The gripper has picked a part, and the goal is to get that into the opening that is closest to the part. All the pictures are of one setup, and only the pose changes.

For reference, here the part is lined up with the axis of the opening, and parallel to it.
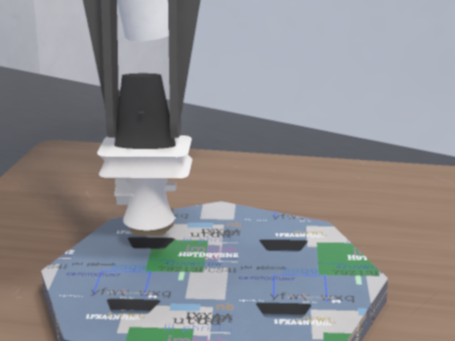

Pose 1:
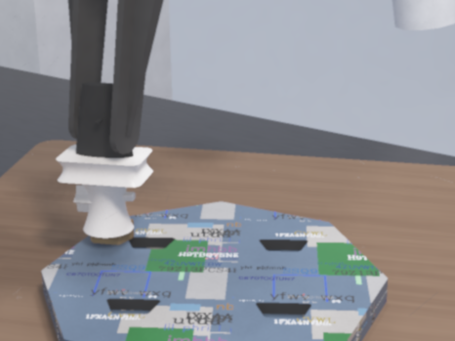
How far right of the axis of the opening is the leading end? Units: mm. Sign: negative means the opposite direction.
-18
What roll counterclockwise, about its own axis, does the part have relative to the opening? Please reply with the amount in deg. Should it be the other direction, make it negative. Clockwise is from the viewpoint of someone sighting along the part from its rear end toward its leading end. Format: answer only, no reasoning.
-9
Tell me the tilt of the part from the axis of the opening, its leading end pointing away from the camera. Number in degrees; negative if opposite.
-3
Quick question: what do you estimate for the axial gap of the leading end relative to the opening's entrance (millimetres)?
1 mm

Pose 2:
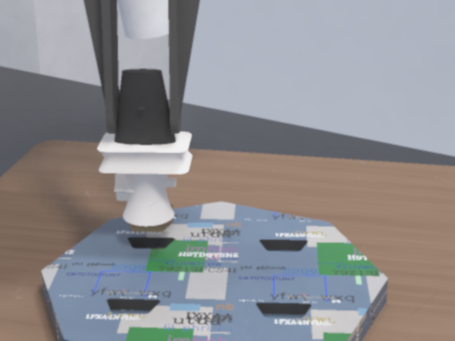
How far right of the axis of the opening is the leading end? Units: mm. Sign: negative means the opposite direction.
0
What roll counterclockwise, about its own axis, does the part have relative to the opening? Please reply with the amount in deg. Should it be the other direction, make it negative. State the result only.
0
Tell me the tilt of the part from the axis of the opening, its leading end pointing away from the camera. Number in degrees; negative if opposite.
0
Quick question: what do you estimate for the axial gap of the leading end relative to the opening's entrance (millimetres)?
8 mm

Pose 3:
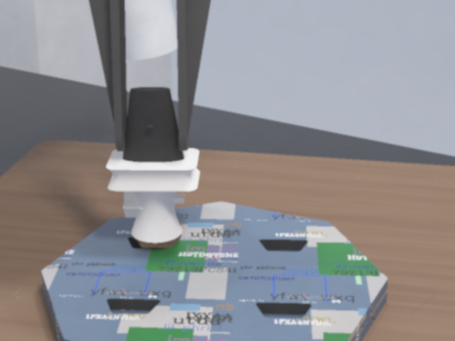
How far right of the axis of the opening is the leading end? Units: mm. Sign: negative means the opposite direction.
3
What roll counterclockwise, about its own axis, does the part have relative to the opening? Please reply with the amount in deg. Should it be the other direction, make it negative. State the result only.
1
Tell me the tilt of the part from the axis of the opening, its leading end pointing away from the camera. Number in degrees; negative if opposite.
0
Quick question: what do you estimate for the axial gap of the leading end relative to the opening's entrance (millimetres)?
0 mm

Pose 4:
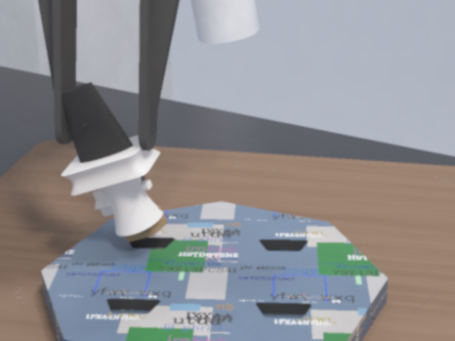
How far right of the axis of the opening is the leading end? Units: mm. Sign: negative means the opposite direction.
-2
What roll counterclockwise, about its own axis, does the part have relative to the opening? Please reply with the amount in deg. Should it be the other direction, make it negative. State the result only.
-11
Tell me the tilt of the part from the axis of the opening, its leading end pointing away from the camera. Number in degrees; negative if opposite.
-3
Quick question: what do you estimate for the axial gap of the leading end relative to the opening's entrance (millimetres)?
7 mm

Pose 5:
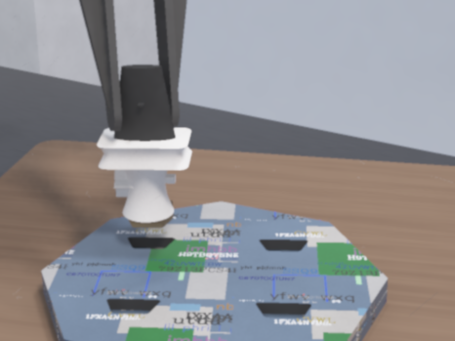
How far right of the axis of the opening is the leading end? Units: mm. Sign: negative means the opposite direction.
0
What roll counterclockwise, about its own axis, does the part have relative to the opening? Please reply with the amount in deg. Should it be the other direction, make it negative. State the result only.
0
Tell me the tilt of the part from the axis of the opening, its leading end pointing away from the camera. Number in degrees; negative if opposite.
0
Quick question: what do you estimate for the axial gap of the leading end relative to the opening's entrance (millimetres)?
10 mm

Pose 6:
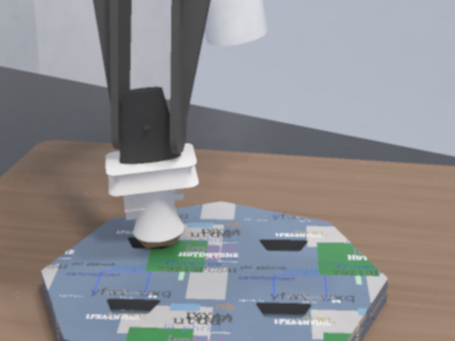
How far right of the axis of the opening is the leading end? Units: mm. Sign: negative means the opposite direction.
5
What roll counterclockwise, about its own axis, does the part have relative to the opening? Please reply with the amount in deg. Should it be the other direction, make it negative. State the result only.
11
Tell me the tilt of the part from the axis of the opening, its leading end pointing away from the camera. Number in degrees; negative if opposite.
2
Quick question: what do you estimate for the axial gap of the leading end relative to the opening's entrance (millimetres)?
1 mm

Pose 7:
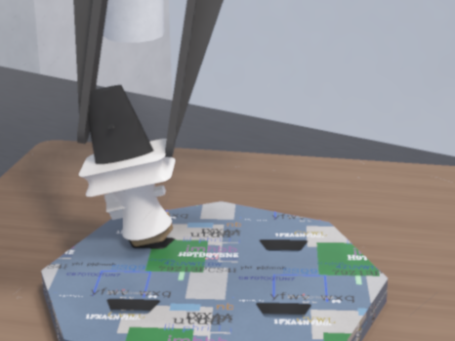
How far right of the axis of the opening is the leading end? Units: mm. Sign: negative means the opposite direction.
0
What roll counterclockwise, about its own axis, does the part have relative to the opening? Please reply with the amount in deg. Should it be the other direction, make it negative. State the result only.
0
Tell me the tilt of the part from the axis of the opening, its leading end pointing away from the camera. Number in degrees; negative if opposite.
-1
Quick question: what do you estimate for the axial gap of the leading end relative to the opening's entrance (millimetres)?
2 mm
